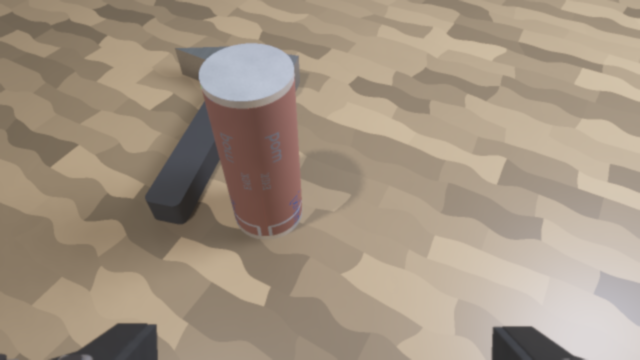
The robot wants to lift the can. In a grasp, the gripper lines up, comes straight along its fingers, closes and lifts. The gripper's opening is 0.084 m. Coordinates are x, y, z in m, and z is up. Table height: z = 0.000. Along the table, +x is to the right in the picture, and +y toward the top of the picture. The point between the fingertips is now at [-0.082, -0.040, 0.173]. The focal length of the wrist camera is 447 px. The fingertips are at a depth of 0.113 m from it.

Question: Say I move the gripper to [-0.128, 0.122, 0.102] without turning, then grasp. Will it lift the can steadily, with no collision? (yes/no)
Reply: yes

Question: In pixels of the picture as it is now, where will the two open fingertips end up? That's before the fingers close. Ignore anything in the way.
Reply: [177, 120] and [315, 121]

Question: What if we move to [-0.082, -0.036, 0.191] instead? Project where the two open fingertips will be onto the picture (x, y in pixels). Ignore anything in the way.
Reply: [138, 300] and [511, 303]

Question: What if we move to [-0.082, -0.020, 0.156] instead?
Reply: [187, 301] and [460, 303]
